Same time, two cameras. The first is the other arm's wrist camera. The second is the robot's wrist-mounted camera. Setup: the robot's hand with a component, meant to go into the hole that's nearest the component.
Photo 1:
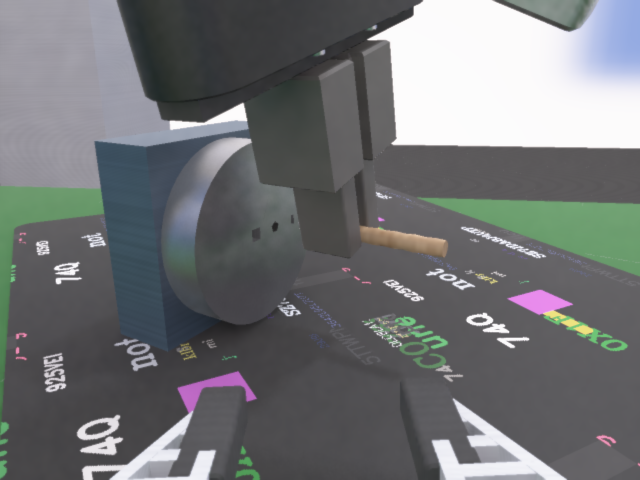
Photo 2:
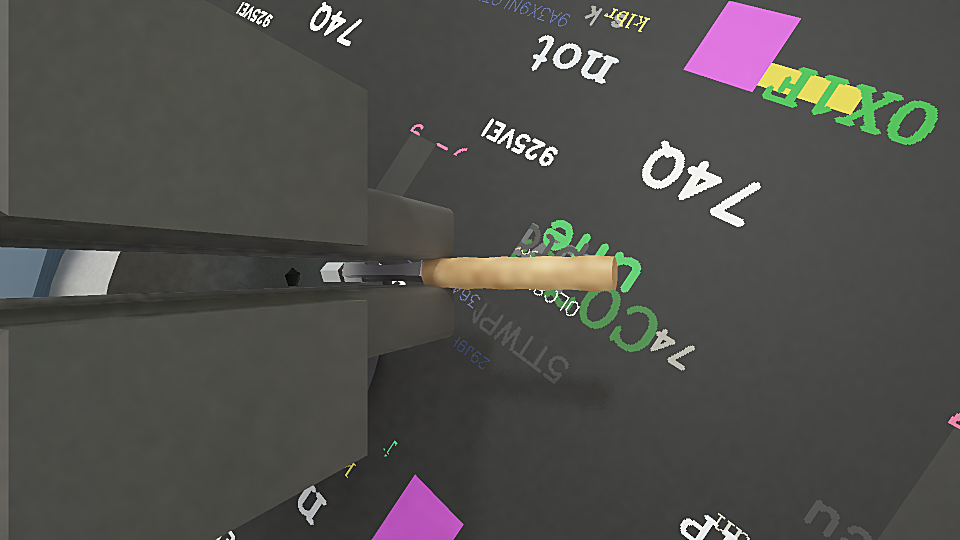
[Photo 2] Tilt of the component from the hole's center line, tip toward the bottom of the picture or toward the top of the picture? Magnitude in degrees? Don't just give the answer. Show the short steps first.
Tip at (327, 272)
50 mm back along its center line: (554, 273)
If it were straight, that would be at (554, 273)
The difference has a component of 0.0 px toward the top of the picture
At about 5.81 px/mm, that's 0.0 / 5.81 = 0.0 mm
Its back end leans asin(0.0 / 50) = 0° that way
Answer: 0 deg
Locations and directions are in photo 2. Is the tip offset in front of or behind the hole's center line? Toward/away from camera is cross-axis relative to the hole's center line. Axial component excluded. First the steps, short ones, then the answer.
Photo 2: tip at (327, 272), hole at (293, 278)
Photo 1: tip at (301, 223), hole at (275, 226)
Let g be the gap along the axis, d the offset away from photo 2's camera, and s the offset downward in photo 2
s ≈ -1.2 mm
In photo 2 it looks 6.7 mm out along the axis: 0.7 g + 0.72 d + 0.01 s = 6.7
In photo 1 it looks -3.3 mm across the axis (down is positive): 0.83 d + 0.56 s = -3.3
Solving: g = 12.8 mm, d = -3.2 mm
Answer: In front
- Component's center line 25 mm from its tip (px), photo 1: (355, 233)
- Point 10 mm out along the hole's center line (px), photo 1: (294, 230)
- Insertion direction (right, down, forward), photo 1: [-0.85, -0.16, 0.50]
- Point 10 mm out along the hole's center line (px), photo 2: (327, 278)
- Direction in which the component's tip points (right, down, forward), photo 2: [-0.92, 0.00, 0.40]
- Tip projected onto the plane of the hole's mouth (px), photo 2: (282, 272)
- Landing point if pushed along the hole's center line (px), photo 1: (275, 218)
